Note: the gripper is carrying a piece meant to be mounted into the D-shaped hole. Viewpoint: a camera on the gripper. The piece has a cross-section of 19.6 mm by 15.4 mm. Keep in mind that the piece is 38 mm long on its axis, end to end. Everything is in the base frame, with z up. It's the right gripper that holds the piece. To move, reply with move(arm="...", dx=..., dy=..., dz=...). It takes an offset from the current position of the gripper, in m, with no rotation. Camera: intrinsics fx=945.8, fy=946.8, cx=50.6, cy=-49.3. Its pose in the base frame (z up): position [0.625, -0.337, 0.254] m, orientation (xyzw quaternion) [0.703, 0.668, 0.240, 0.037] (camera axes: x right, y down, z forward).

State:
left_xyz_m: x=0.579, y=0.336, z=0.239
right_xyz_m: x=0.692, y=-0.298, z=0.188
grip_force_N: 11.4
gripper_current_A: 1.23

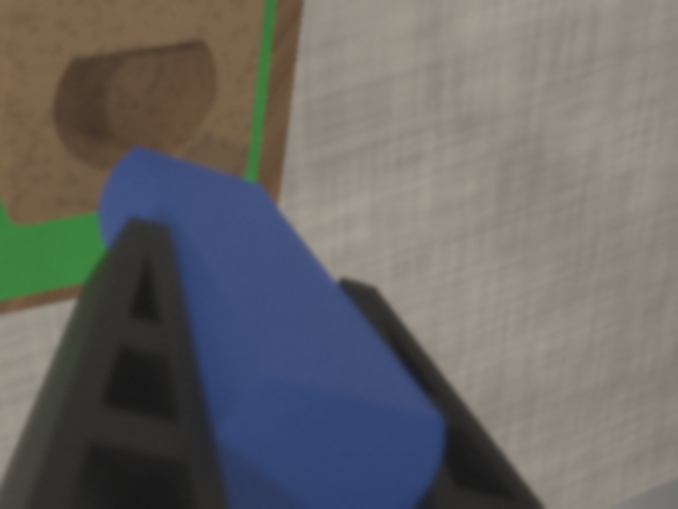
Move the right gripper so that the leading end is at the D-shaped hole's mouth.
move(arm="right", dx=-0.006, dy=0.000, dz=-0.015)
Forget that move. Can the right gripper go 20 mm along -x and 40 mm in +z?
move(arm="right", dx=-0.020, dy=0.000, dz=0.040)
